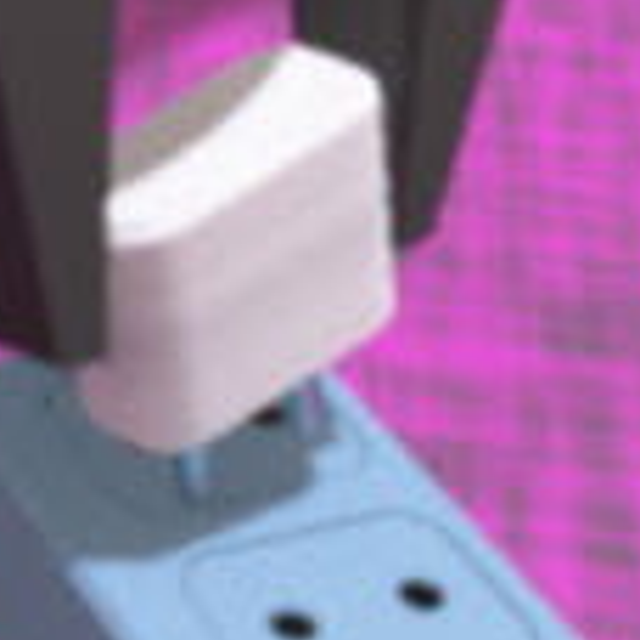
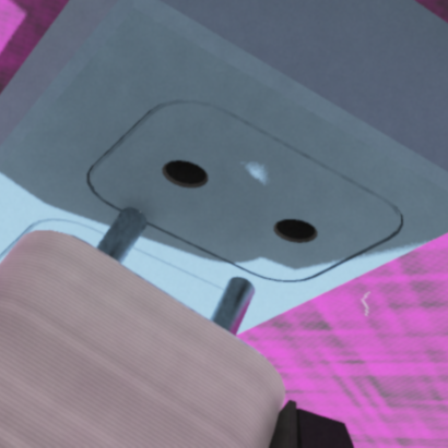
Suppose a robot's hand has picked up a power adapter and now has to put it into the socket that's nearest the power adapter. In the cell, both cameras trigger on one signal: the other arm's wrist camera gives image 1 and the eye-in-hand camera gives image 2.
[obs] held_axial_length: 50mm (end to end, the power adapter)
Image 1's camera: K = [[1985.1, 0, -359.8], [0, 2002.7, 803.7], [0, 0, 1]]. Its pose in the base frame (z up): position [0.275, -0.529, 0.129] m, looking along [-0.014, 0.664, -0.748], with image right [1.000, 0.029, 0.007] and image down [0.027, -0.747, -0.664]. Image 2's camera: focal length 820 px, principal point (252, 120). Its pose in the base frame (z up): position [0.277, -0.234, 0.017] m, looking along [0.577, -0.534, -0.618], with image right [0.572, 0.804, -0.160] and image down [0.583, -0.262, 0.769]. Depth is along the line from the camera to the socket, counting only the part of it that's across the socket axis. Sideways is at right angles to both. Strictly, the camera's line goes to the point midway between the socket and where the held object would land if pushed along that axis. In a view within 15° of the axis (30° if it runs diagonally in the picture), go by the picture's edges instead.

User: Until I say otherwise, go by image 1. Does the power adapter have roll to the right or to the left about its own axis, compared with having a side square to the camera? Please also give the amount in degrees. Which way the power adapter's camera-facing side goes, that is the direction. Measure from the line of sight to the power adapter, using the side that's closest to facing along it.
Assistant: 36° right
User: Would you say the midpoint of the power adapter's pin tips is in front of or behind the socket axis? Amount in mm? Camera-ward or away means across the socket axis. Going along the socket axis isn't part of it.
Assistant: 10.1 mm in front
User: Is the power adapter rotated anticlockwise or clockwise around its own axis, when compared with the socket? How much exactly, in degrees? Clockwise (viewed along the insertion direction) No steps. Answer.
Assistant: 11° anticlockwise
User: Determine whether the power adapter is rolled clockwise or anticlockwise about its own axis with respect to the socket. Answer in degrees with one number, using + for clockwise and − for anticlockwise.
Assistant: -11
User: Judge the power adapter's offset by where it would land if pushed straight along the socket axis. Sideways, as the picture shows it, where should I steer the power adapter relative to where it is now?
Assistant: Further left
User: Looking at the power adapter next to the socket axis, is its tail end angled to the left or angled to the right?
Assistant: Left
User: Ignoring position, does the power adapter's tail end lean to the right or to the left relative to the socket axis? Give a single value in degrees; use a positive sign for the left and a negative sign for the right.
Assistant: 19
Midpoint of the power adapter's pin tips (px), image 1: (251, 462)
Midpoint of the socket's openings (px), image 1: (205, 425)
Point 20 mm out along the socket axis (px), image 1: (237, 304)
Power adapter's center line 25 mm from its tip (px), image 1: (230, 308)
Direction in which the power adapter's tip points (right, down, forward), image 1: [0.32, 0.66, 0.68]
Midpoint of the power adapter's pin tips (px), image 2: (188, 251)
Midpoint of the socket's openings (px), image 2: (241, 203)
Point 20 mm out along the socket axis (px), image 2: (215, 335)
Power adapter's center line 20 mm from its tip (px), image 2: (132, 351)
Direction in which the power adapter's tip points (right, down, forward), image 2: [0.31, -0.53, 0.79]
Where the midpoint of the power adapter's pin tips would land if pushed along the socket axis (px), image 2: (193, 233)
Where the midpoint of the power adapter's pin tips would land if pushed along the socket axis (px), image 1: (246, 480)
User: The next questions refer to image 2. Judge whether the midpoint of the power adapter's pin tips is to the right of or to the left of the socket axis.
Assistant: Left
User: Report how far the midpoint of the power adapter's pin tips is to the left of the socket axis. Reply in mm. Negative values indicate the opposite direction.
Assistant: 6.0
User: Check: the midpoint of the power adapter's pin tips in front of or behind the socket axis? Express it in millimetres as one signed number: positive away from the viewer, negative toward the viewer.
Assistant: 11.0
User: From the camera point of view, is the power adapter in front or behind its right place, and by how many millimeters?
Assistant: Behind, 11.0 mm
